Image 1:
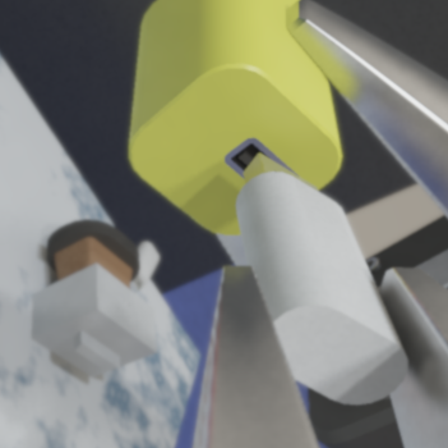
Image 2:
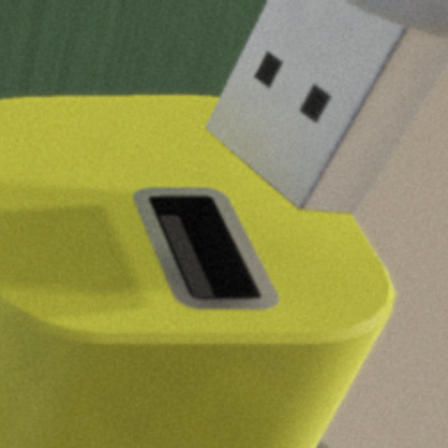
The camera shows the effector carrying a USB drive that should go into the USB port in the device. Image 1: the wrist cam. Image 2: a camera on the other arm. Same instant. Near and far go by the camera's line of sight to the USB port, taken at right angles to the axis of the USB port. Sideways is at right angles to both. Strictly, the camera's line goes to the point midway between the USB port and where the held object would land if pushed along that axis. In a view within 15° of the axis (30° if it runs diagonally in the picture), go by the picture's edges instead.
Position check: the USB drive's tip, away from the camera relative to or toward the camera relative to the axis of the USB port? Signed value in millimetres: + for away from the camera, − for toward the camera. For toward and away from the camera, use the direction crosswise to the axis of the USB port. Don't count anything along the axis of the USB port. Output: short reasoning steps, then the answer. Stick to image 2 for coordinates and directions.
Image 2: tip at [275, 170], USB port at [201, 245]
Image 1: tip at [279, 180], USB port at [264, 171]
Let g be the gap along the axis, d the offset away from image 2's camera, and s the offset to the right in image 2
s ≈ 2.7 mm
In image 2 it looks 5.8 mm out along the axis: 0.84 g + 0.55 d - 0.01 s = 5.8
In image 1 it looks 1.8 mm out along the axis: 0.61 g - 0.78 d - 0.11 s = 1.8
Solving: g = 5.8 mm, d = 1.8 mm
=> 1.8
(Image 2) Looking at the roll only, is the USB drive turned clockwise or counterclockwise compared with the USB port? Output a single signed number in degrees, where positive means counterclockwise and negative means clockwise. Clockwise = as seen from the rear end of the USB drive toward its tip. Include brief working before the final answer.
Across its tip, its midline runs from [247, 168] to [303, 173]
Matched to the USB port, that would run from [244, 165] to [306, 176]
So it's rolled about 12° counterclockwise
=> 12
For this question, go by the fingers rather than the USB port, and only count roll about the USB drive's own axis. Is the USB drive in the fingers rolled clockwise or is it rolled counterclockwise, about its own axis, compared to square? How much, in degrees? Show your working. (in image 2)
Across its tip, its midline runs from [247, 168] to [303, 173]
Square in the fingers, that would run from [259, 176] to [290, 165]
So it's rolled about 30° clockwise
=> clockwise, 30°
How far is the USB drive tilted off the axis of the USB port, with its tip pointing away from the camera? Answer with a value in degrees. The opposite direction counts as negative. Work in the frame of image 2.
-12
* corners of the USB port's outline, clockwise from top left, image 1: [229, 158], [251, 142], [298, 183], [275, 198]
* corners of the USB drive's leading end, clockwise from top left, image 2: [201, 129], [255, 134], [356, 216], [298, 212]
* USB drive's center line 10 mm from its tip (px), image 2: [357, 22]
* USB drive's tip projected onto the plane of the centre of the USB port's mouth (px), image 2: [245, 241]
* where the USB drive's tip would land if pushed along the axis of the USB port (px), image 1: [277, 159]
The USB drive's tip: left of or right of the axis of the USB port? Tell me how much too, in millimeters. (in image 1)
right, 2.4 mm
